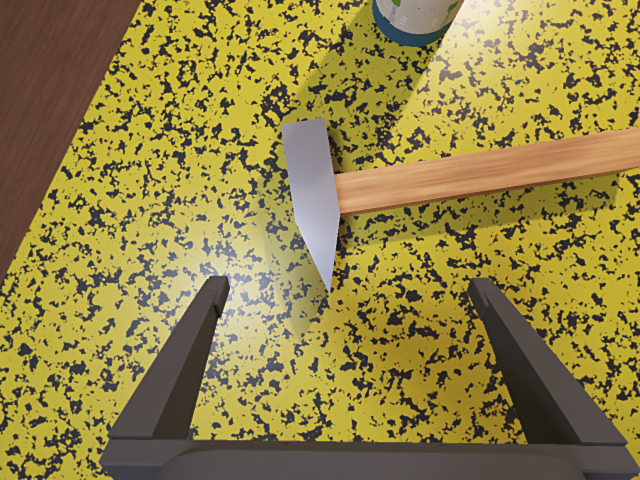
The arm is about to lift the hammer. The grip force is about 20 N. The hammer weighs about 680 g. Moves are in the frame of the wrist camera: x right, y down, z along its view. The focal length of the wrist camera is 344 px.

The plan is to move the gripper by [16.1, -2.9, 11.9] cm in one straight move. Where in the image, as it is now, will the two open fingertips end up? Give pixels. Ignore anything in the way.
[478, 226] and [611, 226]

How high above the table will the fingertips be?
-1.6 cm

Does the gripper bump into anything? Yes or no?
Yes

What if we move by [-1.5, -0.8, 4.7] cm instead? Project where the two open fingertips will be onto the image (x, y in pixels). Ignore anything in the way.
[224, 256] and [404, 258]

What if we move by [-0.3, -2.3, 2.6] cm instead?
[236, 229] and [439, 230]

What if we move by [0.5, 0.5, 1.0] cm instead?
[247, 289] and [470, 291]

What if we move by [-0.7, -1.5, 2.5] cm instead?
[229, 247] and [433, 248]

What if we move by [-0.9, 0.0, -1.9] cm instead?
[192, 288] and [466, 290]

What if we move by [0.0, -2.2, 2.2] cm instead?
[240, 231] and [449, 233]

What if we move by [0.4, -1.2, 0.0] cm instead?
[239, 254] and [478, 255]

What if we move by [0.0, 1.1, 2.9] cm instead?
[244, 296] and [443, 297]
